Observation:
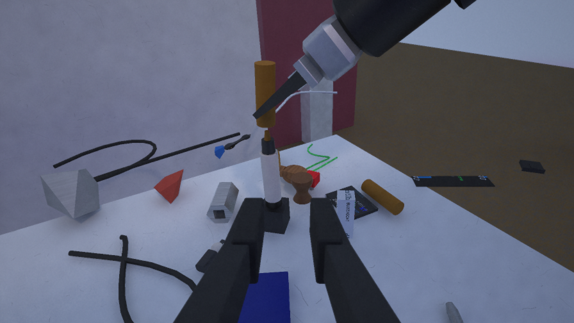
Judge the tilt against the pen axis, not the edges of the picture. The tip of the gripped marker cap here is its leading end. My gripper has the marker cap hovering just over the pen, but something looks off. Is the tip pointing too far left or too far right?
Too far left.
